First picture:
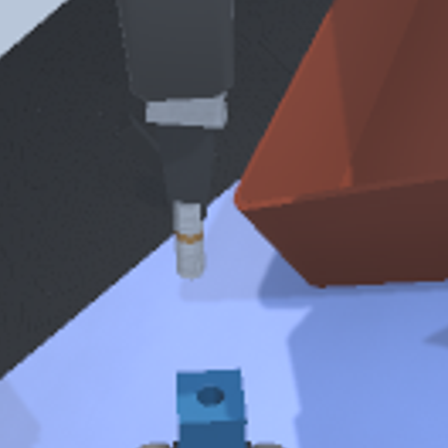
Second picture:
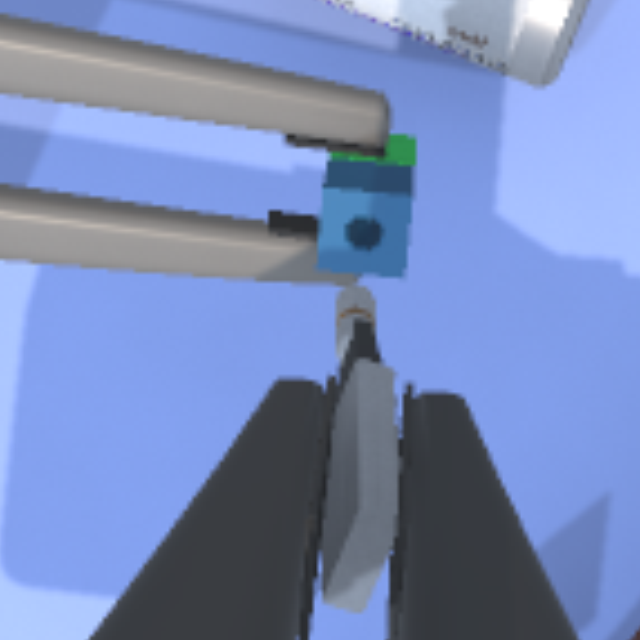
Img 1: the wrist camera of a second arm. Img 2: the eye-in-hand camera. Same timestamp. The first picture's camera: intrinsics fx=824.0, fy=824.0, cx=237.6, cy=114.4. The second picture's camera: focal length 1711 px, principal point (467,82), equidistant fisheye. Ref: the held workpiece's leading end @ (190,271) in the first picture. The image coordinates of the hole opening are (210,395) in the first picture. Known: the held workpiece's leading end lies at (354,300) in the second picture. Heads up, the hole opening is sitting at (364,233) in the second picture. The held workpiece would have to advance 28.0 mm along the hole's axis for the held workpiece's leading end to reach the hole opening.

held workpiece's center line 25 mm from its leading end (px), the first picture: (187,133)
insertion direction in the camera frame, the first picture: [-0.01, 0.89, 0.46]
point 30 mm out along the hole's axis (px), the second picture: (352,331)
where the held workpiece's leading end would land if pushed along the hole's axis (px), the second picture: (365,212)
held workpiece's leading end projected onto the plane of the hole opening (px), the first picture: (193,396)
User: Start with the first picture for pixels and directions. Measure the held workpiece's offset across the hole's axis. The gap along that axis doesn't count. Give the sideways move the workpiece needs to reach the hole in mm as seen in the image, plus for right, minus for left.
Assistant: +3.1 mm
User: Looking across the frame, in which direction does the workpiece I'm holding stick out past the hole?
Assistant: To the left.
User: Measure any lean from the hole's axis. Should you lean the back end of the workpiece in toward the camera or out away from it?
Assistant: toward
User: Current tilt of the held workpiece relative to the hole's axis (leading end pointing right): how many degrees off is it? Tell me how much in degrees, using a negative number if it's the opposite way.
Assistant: 0
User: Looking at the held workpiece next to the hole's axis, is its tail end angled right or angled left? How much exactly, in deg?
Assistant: 0°
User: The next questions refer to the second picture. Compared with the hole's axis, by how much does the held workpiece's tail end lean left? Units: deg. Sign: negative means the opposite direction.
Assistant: -4
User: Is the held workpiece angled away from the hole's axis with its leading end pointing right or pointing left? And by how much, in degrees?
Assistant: left, 4°
